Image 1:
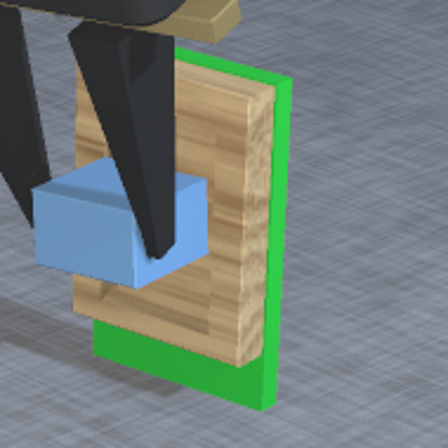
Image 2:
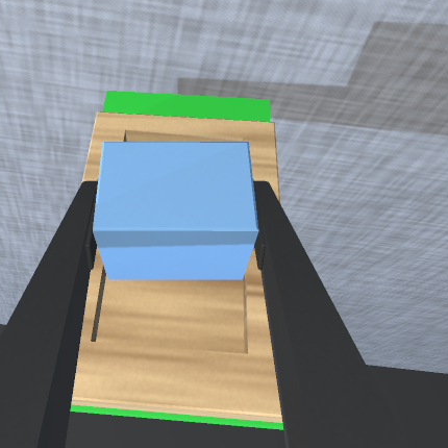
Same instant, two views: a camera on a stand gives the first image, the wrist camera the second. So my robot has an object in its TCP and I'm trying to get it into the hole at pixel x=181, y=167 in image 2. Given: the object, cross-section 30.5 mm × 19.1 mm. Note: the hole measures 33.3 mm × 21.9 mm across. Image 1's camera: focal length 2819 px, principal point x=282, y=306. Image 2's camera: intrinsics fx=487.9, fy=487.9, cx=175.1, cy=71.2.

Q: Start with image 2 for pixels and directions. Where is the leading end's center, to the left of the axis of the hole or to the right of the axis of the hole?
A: Left
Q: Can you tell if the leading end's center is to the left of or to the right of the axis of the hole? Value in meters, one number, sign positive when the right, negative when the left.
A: -0.0014
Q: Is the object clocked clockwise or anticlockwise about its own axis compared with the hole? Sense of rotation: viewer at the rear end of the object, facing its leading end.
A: Anticlockwise
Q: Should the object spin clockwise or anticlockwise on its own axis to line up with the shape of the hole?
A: Clockwise
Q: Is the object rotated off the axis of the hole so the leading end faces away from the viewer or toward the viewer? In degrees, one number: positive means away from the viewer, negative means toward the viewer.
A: 0
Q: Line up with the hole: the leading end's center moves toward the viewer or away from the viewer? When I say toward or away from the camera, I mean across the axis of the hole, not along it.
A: Away
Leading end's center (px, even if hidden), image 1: x=157, y=204
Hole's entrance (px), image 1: x=154, y=277
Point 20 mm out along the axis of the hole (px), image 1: x=105, y=302
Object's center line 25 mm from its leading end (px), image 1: x=93, y=234
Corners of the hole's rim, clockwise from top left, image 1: x=102, y=219, x=211, y=253, x=208, y=335, x=100, y=300
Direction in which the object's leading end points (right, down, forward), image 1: [0.57, -0.31, 0.76]
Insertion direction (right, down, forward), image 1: [0.56, -0.31, 0.77]
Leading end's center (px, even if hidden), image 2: x=175, y=239
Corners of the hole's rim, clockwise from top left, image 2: x=125, y=129, x=243, y=136, x=244, y=210, x=113, y=202
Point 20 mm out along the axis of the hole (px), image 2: x=182, y=126
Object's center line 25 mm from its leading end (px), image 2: x=175, y=191
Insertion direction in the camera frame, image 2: [0.00, 0.64, 0.77]
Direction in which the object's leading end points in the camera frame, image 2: [0.00, 0.64, 0.76]
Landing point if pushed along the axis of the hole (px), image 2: x=175, y=239
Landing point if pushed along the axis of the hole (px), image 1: x=158, y=204
